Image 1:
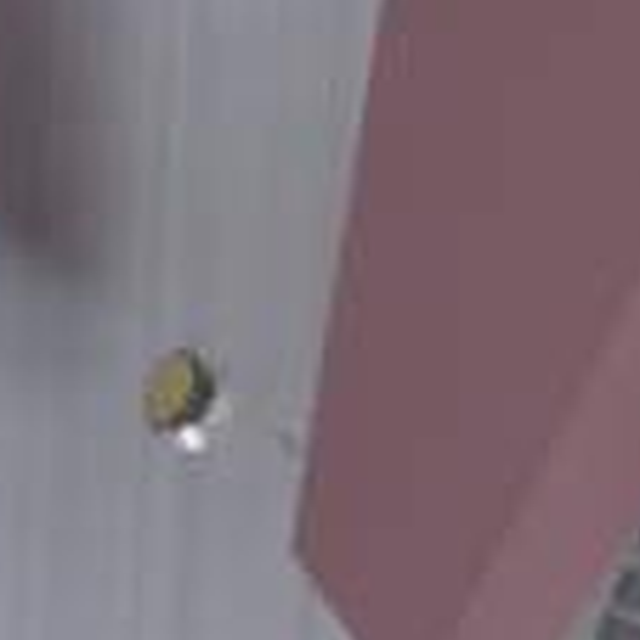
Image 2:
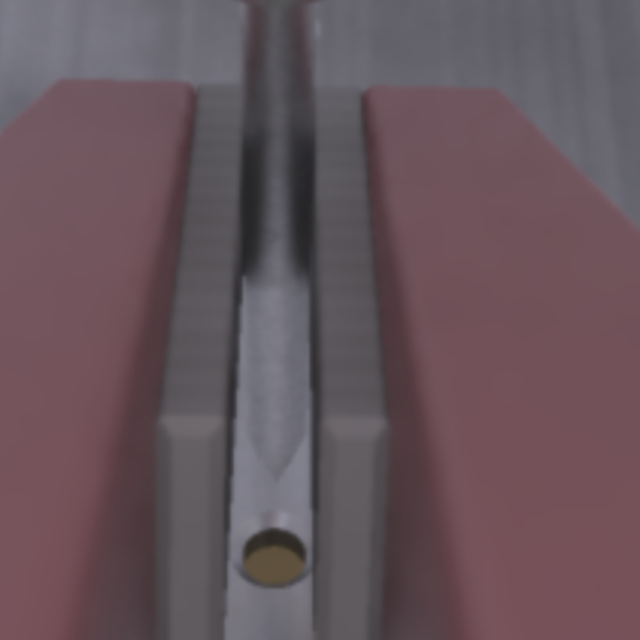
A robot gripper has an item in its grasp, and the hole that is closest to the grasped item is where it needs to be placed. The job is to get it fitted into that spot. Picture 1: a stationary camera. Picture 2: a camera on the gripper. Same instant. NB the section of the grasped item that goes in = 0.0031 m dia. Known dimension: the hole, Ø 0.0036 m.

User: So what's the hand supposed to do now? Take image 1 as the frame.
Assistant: It's lined up and straight, so push it straight in.
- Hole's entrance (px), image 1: (189, 397)
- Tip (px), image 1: (274, 432)
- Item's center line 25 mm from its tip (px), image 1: (612, 572)
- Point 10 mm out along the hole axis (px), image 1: (310, 447)
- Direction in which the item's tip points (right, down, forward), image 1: [-0.58, -0.22, 0.78]
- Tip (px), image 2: (276, 478)
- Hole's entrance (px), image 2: (274, 549)
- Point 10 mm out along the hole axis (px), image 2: (275, 448)
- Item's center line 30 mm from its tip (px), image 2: (277, 90)
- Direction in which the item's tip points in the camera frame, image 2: [-0.05, 0.66, 0.75]
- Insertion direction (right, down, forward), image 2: [-0.06, 0.66, 0.75]
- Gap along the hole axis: 7.2 mm
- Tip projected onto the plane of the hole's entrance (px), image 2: (274, 550)
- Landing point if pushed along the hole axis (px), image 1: (189, 397)
